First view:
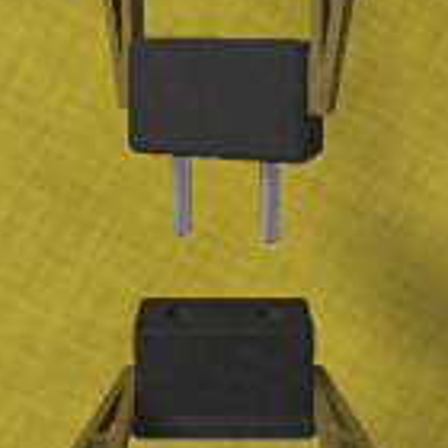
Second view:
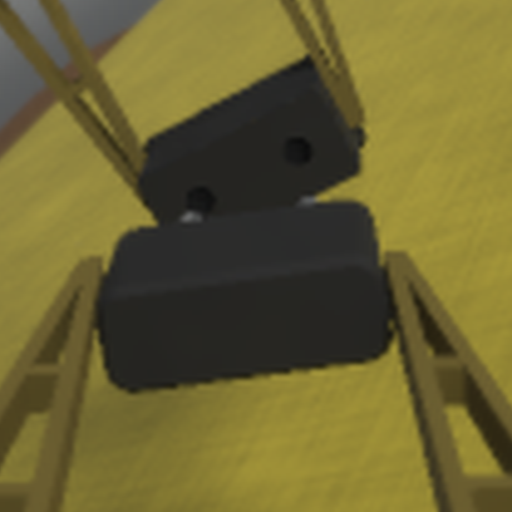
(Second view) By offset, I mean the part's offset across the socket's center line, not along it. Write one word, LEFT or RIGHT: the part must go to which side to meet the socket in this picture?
LEFT
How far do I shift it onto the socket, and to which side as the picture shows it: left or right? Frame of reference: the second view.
1 mm to the left
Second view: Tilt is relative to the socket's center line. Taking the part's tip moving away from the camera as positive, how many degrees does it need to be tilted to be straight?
2°
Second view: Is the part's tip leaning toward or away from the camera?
It's leaning toward the camera.
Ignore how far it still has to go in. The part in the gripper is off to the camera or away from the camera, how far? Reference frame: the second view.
Away from the camera, 2 mm.
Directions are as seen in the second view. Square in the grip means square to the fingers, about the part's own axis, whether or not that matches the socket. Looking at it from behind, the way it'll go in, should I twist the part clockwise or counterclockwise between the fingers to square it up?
clockwise
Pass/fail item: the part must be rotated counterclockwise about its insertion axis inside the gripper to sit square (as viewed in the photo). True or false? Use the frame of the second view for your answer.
False
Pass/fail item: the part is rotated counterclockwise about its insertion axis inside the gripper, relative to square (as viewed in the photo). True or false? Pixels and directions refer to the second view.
True
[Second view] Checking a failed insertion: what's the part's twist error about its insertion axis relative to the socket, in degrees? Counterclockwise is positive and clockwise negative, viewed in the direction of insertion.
-20°
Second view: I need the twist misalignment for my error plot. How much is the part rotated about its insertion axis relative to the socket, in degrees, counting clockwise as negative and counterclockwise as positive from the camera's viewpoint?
-20°
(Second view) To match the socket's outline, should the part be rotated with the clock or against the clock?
against
